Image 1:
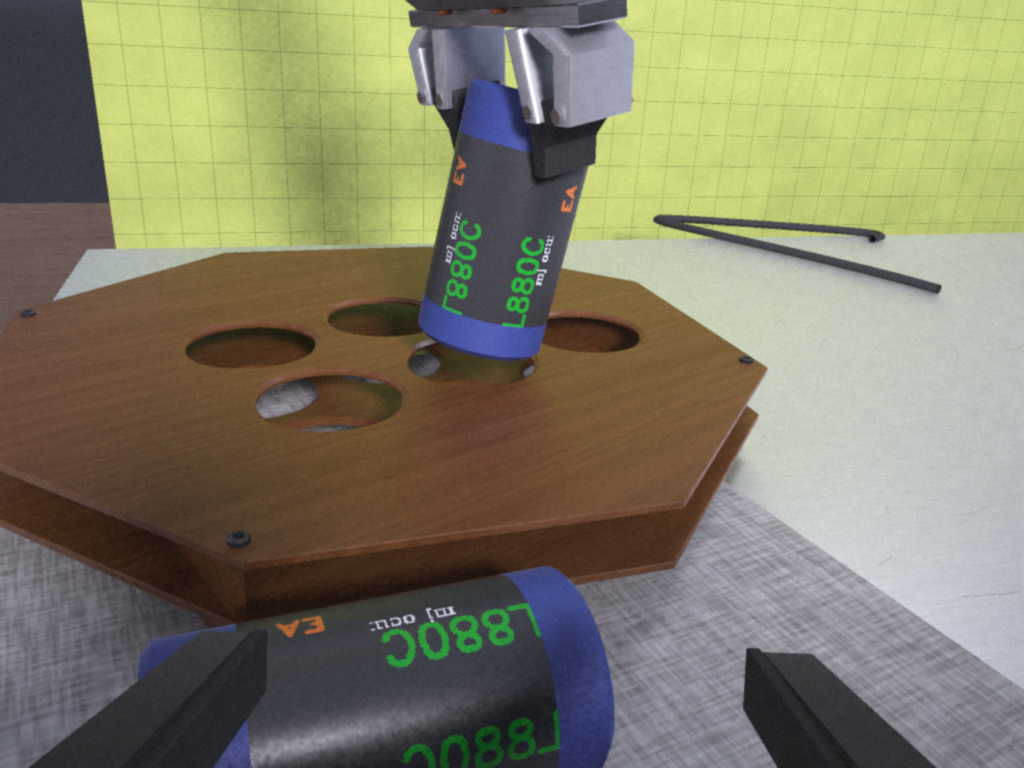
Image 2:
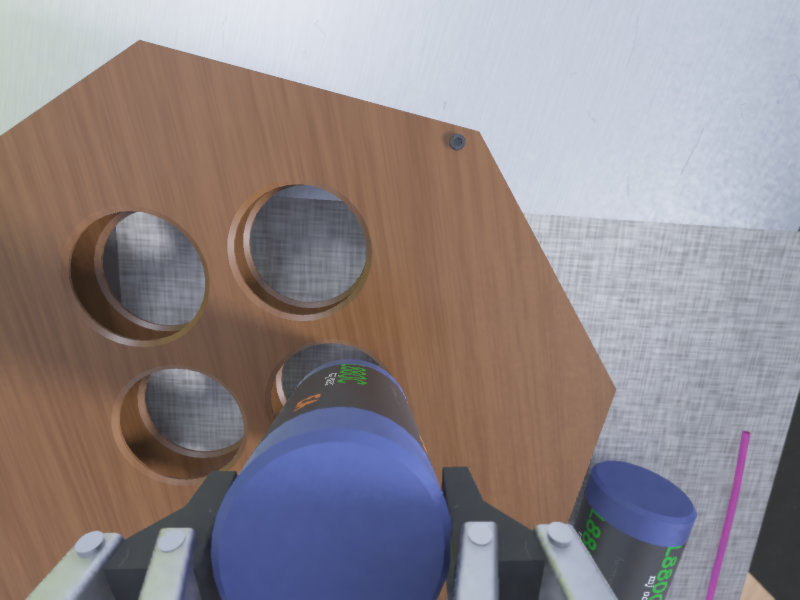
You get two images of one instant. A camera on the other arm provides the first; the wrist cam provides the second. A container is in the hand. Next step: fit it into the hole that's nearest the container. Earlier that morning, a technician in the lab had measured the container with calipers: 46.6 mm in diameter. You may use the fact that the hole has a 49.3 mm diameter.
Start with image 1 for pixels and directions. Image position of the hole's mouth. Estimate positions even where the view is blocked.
(471,359)

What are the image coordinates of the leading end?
(478,339)

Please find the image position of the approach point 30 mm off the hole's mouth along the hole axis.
(473,285)

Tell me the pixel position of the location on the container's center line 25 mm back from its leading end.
(493,275)

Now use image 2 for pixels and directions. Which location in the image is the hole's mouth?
(331,402)

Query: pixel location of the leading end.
(348,418)

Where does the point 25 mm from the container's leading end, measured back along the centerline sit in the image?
(346,440)

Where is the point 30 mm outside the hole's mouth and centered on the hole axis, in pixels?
(323,441)

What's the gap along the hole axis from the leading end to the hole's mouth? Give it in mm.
11.1 mm

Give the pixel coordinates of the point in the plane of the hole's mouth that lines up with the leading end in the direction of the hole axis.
(350,405)

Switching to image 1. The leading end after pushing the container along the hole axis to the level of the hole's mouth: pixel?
(477,366)

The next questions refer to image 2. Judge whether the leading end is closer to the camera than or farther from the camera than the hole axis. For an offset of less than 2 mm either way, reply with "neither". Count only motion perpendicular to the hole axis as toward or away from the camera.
neither

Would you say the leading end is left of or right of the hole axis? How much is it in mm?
7.7 mm right

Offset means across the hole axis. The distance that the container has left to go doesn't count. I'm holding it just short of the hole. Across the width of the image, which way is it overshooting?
To the right.

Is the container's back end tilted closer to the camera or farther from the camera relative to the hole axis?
Closer

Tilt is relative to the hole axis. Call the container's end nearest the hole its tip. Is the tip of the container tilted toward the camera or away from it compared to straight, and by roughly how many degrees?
Away from the camera, 12°

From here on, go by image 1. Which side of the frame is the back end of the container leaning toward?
Right

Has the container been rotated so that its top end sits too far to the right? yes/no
yes
